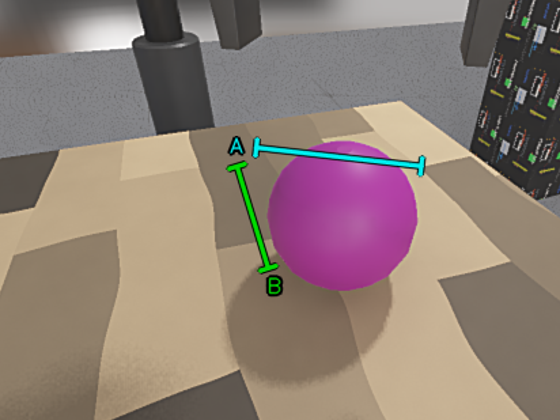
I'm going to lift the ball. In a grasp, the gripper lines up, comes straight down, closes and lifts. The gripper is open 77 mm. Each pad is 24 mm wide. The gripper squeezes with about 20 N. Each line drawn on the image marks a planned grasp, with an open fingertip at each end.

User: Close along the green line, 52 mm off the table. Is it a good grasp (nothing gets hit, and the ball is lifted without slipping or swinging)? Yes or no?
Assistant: No
